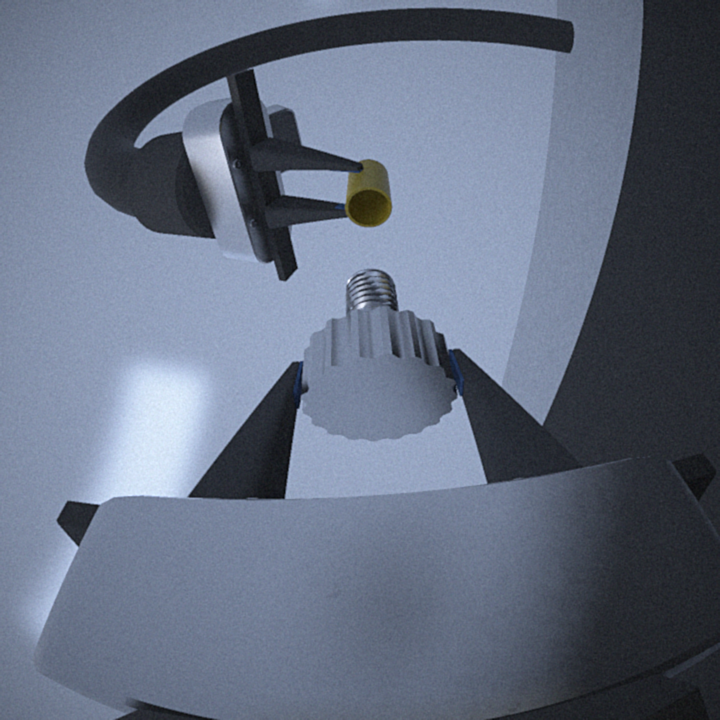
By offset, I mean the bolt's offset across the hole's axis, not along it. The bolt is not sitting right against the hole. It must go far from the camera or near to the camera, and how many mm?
Near to the camera, by 2.9 mm.
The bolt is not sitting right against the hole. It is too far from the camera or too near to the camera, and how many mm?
Too far from the camera, by 2.9 mm.
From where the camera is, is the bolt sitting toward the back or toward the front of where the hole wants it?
back
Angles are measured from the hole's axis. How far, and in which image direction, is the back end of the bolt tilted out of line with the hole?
2.7° to the right
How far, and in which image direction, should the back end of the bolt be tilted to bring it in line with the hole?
2.7° to the left
